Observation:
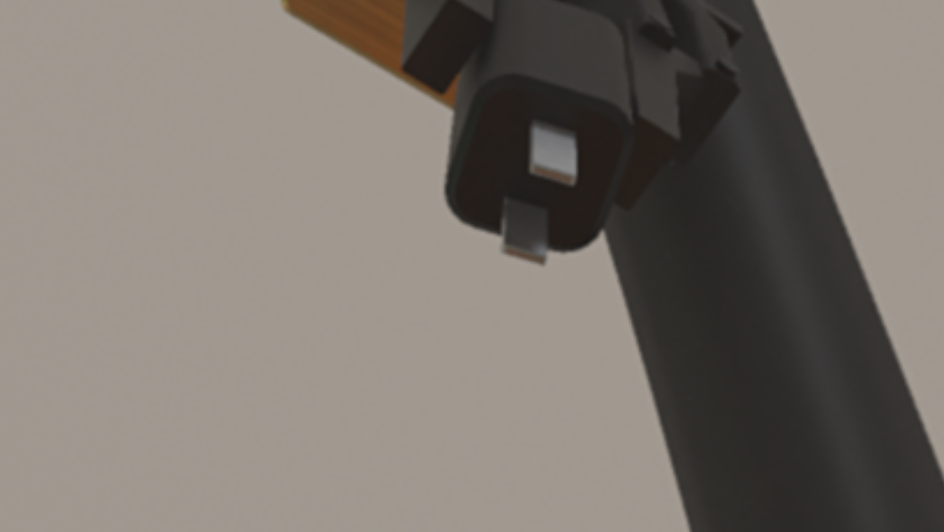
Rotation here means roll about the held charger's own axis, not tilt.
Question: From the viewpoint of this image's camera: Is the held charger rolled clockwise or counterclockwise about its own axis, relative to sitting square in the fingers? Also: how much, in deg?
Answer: counterclockwise, 15°
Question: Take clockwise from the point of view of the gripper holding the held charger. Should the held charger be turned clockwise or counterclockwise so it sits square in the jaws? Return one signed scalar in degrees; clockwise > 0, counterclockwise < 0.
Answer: -15
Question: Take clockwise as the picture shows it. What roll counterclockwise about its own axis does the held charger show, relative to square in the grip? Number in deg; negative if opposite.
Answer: 15
